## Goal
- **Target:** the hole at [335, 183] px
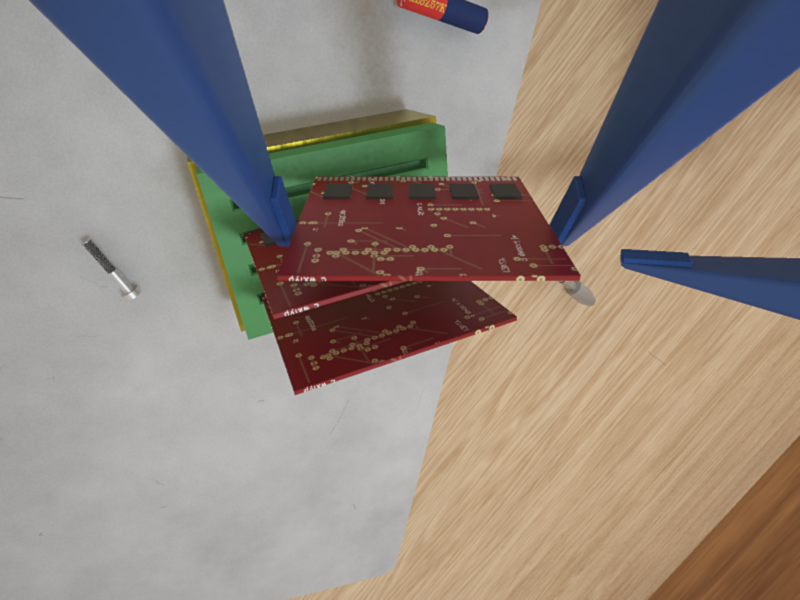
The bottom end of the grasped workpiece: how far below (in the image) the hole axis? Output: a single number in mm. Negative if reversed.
-2.7
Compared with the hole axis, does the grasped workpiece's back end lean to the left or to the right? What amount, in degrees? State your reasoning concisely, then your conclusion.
Leading end at (417, 178)
50 mm back along its center line: (424, 241)
If it were straight, that would be at (491, 216)
The difference has a component of 59.4 px to the left
At about 3.22 px/mm, that's 59.4 / 3.22 = 18.4 mm
Its back end leans asin(18.4 / 50) = 22° that way, so its leading end points to the right
Answer: 22° left
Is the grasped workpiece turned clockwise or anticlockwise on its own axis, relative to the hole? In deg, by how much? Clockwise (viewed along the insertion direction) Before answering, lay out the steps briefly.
Across its leading end, its midline runs from (320, 178) to (514, 178)
Matched to the hole, that would run from (321, 187) to (515, 169)
So it's rolled about 5° clockwise
Answer: 5° clockwise
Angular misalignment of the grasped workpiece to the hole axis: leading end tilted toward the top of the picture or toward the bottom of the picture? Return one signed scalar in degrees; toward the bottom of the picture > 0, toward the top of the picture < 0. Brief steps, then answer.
Leading end at (417, 178)
50 mm back along its center line: (424, 241)
If it were straight, that would be at (491, 216)
The difference has a component of 21.1 px toward the bottom of the picture
At about 3.46 px/mm, that's 21.1 / 3.46 = 6.1 mm
Its back end leans asin(6.1 / 50) = 7° that way, so its leading end points toward the top of the picture
Answer: -7
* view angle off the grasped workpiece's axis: 20°
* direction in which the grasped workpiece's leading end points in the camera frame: [0.00, -0.55, 0.84]
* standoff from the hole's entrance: 15.0 mm
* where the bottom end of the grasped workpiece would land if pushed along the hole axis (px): (401, 170)
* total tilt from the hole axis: 23°
